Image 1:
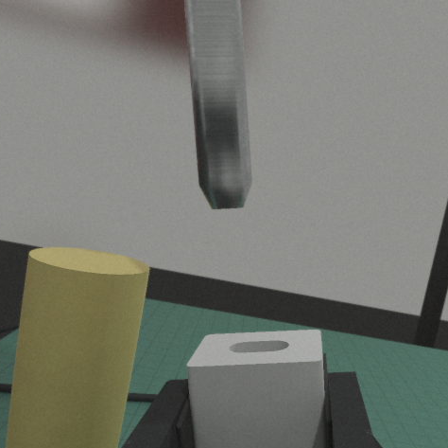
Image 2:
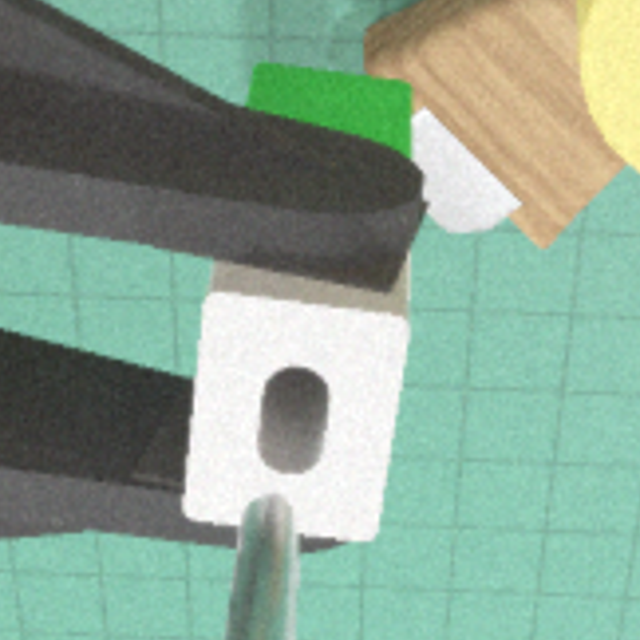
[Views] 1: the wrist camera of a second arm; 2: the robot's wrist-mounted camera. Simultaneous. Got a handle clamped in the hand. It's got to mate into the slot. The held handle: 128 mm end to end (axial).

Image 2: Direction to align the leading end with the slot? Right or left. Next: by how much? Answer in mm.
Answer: 0.6 mm right

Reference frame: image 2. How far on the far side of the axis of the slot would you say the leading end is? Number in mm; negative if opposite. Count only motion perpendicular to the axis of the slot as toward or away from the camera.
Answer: -3.7

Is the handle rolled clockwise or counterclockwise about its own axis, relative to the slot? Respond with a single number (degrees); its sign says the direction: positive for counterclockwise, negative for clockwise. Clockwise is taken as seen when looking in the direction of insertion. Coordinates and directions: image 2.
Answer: 10

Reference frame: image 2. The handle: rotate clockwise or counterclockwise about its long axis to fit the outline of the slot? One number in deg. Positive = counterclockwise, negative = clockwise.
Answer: -10
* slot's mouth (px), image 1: (259, 346)
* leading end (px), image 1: (227, 208)
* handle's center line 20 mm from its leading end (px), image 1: (218, 82)
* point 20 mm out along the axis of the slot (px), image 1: (251, 231)
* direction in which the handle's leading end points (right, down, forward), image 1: [0.05, 0.99, 0.15]
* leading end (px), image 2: (273, 521)
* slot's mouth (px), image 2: (293, 421)
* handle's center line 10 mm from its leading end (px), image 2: (265, 590)
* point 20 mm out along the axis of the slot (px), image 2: (280, 537)
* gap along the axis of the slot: 24.1 mm
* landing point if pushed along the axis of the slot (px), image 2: (290, 381)
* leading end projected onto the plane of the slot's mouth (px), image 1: (237, 348)

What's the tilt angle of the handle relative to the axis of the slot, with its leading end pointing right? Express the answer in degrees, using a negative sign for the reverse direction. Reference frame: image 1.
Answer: 0
